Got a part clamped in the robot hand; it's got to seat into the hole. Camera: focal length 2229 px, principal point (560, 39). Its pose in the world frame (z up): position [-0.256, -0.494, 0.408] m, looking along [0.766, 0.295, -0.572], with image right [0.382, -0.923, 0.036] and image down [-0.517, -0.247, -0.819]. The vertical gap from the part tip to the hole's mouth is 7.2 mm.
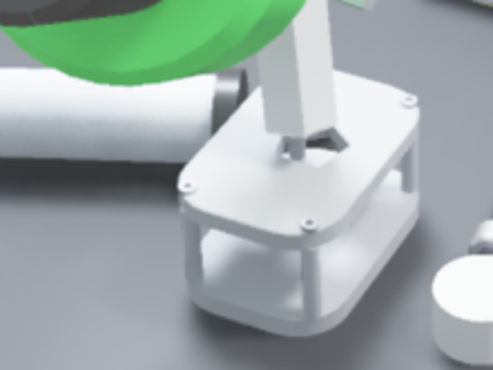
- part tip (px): (300, 127)
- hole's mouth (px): (311, 142)
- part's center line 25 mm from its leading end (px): (291, 36)
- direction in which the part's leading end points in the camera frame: [0.06, 0.95, 0.31]
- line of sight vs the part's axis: 70°
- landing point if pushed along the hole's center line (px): (301, 148)
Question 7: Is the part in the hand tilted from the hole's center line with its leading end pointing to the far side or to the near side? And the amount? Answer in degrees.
near side, 17°
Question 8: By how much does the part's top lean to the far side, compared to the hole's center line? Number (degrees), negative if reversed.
+17
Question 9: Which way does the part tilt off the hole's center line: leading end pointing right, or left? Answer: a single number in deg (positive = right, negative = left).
+3
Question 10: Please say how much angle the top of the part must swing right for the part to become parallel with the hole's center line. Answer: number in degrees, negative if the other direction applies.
+3
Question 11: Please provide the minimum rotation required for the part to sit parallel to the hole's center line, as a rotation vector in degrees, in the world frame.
[11, -13, 0]
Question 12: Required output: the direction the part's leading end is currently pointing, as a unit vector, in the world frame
[-0.23, -0.20, -0.95]
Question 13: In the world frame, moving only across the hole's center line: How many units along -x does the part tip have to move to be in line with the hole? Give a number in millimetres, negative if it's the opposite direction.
-3.7
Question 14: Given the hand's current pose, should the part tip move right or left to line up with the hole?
right
